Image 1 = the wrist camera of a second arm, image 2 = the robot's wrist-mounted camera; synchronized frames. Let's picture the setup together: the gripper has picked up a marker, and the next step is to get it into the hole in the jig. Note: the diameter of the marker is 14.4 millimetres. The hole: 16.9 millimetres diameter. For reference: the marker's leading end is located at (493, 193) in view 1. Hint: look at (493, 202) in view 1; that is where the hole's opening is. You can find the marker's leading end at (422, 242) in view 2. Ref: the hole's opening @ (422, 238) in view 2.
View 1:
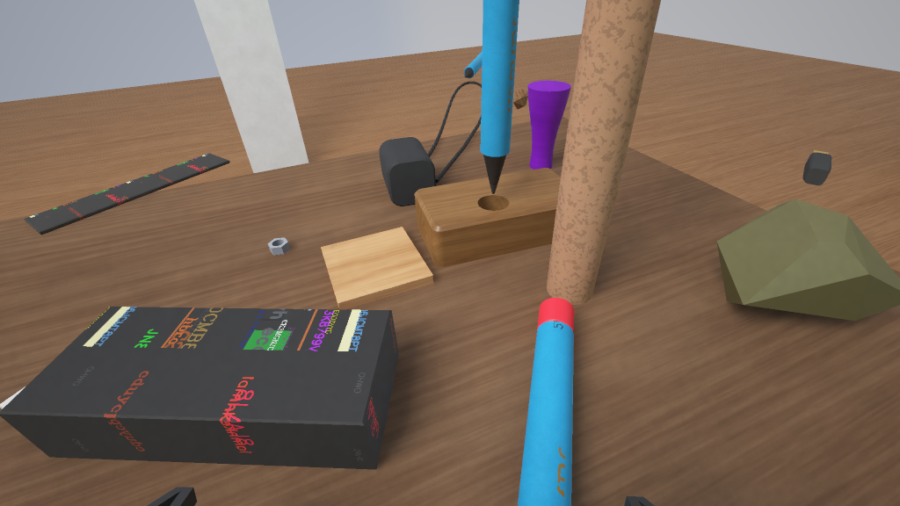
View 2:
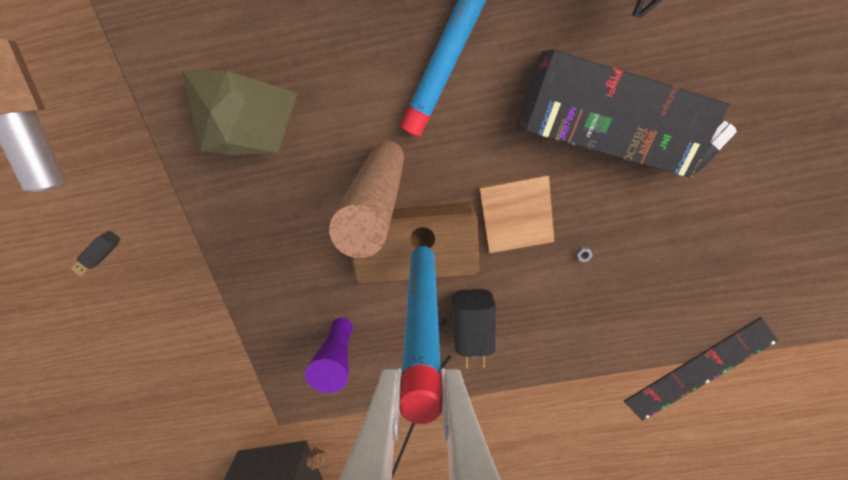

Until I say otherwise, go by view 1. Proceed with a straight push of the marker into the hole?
Yes. It's lined up and straight, so guide it straight in.
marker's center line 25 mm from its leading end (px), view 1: (495, 148)
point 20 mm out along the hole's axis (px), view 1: (494, 167)
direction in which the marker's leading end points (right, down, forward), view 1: [0.03, 0.79, 0.61]
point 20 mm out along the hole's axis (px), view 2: (422, 251)
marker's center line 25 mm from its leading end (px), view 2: (422, 258)
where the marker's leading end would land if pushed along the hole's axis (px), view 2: (422, 239)
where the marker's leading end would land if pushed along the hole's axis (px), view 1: (493, 202)
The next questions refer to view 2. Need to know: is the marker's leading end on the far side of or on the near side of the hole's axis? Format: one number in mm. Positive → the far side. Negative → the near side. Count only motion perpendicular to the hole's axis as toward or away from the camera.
0.5
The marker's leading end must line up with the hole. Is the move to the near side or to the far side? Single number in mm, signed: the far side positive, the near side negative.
-0.5
